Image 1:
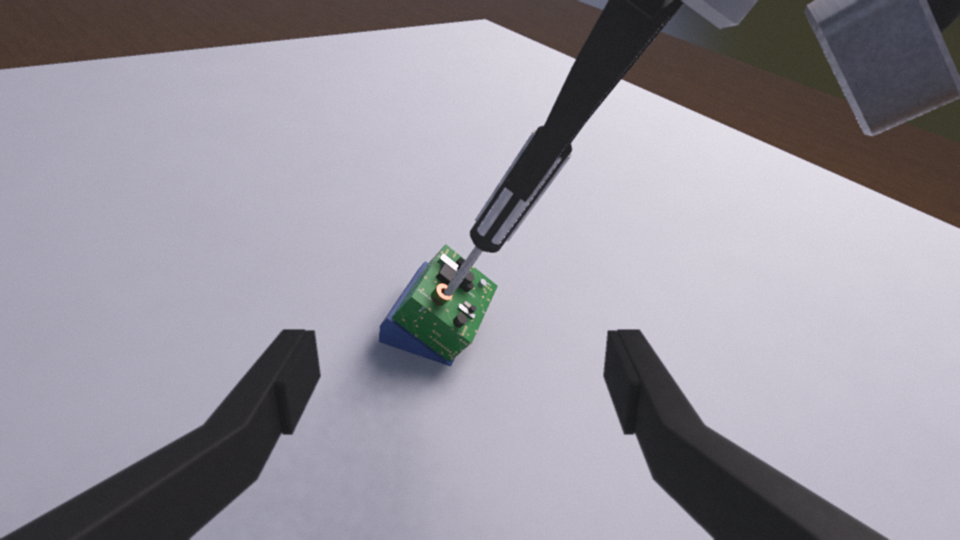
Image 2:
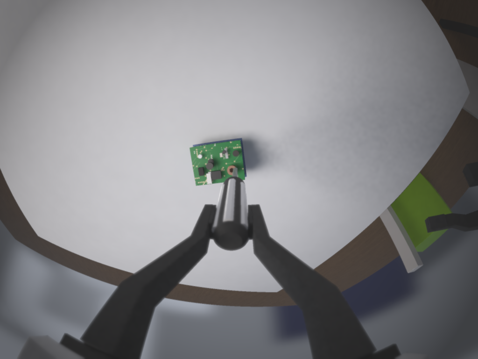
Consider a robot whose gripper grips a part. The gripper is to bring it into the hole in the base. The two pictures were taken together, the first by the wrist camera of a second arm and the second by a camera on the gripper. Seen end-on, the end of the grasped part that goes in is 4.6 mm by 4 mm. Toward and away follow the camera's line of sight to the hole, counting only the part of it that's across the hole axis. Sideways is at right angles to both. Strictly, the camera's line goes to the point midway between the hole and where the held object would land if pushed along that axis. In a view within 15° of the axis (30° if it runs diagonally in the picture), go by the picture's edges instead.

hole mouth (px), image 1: (444, 291)
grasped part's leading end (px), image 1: (447, 293)
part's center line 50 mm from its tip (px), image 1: (492, 228)
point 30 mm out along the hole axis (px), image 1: (476, 260)
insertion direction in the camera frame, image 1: [-0.57, 0.55, 0.61]
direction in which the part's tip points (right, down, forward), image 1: [-0.46, 0.63, 0.62]
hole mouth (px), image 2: (231, 170)
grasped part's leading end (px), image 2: (235, 169)
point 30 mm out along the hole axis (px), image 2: (230, 177)
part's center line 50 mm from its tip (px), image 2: (233, 191)
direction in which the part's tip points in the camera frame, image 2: [0.00, -0.38, 0.93]
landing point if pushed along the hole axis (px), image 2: (235, 168)
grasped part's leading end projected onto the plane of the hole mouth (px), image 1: (444, 297)

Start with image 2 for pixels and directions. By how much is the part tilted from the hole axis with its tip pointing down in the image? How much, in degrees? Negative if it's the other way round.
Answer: -8

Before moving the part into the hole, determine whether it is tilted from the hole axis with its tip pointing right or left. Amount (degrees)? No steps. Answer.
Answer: left, 1 deg

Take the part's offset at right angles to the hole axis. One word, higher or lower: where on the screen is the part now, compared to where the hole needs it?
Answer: higher

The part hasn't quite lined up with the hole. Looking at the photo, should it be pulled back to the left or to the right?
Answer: It should be pulled back to the left.

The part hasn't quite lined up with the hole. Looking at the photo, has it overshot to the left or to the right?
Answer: It has overshot to the right.

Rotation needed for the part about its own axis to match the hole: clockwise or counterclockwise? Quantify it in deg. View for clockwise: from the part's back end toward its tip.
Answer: Unclear from this view: somewhere between 16 deg clockwise and 24 deg counterclockwise. I'd look again from closer, or from another side.

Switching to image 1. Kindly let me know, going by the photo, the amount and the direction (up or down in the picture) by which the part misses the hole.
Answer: Down, 1.8 mm

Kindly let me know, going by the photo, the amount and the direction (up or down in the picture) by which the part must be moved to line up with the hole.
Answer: Up, 1.8 mm

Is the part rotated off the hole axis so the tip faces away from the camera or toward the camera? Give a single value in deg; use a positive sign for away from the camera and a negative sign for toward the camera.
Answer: 1
